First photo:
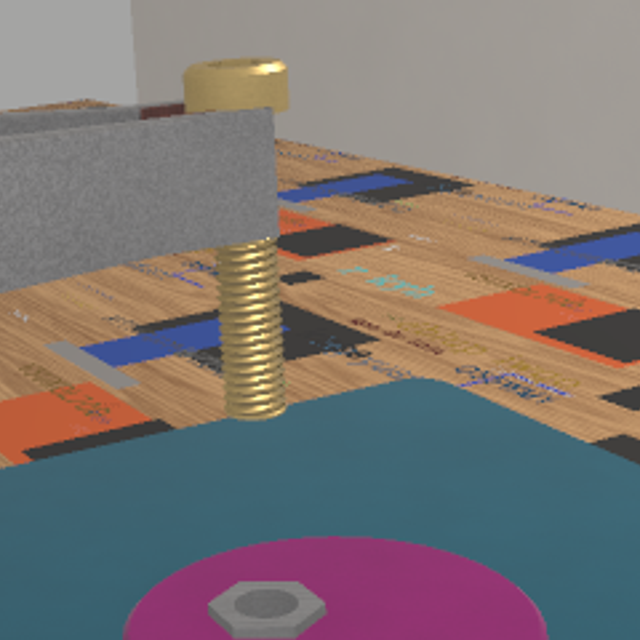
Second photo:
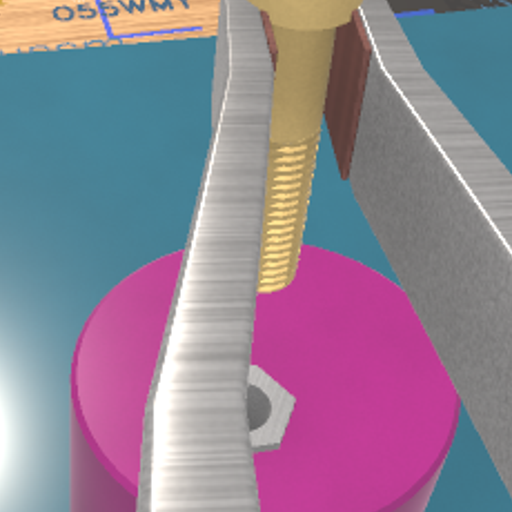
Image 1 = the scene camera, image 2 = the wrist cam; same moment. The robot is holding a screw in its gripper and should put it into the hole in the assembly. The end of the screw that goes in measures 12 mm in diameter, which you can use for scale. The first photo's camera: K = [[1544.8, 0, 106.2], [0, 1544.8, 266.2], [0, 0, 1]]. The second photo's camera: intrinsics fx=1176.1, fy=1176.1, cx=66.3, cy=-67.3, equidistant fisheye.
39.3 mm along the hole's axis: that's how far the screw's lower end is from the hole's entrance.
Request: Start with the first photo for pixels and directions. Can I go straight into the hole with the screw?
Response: Yes. It's lined up and straight, so push it straight in.
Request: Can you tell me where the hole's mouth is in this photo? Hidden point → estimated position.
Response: [266, 603]
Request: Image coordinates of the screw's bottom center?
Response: [255, 410]
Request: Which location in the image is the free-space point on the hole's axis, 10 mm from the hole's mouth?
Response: [263, 555]
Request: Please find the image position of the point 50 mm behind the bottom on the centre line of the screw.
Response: [239, 147]
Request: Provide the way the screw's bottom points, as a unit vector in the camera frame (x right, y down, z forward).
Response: [0.08, 0.97, 0.23]
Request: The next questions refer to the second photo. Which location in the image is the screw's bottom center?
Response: [261, 269]
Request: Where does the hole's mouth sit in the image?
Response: [239, 406]
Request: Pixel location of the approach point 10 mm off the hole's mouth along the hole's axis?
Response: [244, 375]
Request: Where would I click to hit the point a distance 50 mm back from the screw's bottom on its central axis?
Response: [295, 30]
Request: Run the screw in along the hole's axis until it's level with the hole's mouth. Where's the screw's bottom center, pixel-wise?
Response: [239, 406]
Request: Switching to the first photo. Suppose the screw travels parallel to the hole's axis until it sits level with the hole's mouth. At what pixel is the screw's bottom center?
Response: [266, 603]
